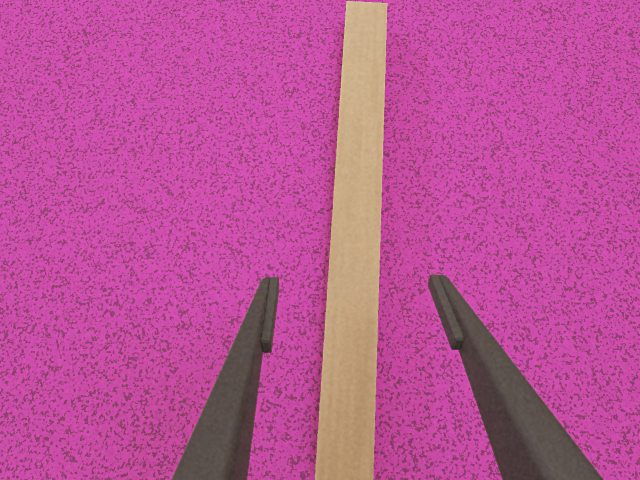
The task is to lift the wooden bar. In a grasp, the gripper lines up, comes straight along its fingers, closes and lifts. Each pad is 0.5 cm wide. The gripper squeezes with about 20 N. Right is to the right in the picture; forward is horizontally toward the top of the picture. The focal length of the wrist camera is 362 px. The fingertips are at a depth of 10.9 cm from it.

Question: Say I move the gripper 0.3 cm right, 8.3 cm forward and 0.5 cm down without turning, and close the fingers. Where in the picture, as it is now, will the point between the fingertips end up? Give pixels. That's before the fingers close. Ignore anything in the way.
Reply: [355, 59]

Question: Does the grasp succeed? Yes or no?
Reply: No
